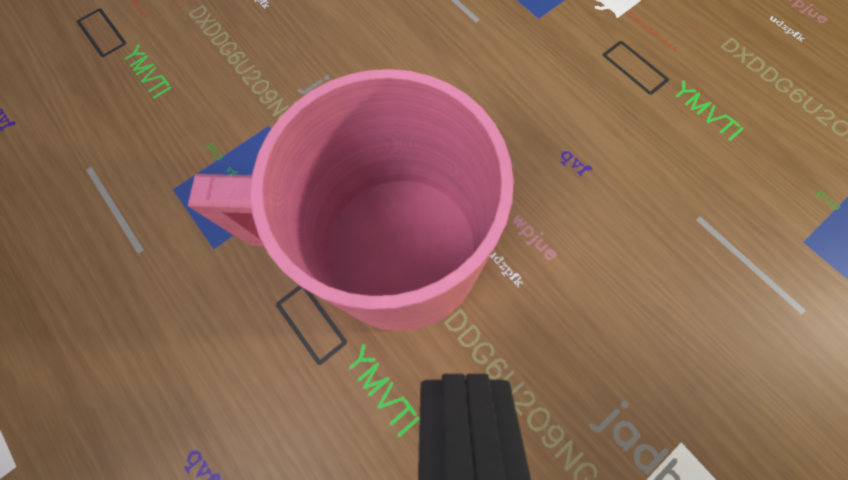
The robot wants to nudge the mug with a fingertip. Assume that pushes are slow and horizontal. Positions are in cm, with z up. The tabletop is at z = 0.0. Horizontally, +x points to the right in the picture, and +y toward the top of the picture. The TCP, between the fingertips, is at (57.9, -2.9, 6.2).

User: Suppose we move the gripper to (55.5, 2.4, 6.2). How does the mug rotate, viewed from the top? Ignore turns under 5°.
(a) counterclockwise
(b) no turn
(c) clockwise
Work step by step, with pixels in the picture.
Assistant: The push goes from (464, 393) to (387, 229).
In the picture, it goes mostly up.
The center of mass is at (381, 227). Projected to the push's height, it's at (371, 201).
The push's line passes through the center of mass.
Pushing up, through the center of mass, slides it with almost no turn.
Answer: b
